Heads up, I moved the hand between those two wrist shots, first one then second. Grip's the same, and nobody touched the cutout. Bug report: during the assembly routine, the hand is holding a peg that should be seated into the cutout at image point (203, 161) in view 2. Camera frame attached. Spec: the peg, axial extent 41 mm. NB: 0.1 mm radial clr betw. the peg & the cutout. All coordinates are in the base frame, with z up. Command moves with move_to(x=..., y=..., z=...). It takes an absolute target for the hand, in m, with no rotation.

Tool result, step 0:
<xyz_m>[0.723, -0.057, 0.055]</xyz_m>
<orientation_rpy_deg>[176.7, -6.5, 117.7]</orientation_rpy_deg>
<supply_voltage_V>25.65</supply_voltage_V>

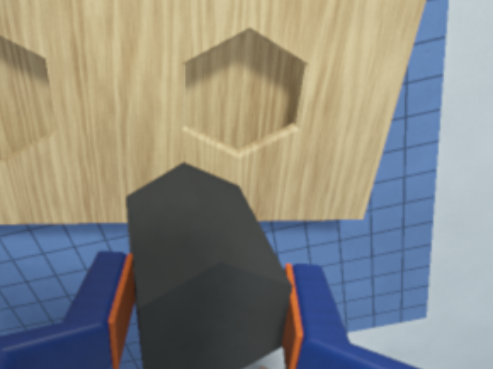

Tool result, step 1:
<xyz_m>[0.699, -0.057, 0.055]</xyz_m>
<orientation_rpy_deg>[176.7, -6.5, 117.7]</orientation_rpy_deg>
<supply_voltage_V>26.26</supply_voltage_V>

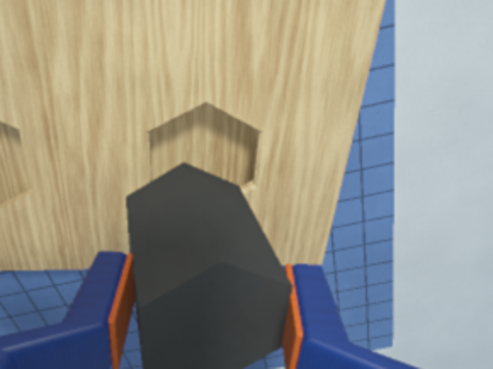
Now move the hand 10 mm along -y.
move_to(x=0.699, y=-0.067, z=0.055)
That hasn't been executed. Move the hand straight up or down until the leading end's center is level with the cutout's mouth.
move_to(x=0.699, y=-0.057, z=0.042)
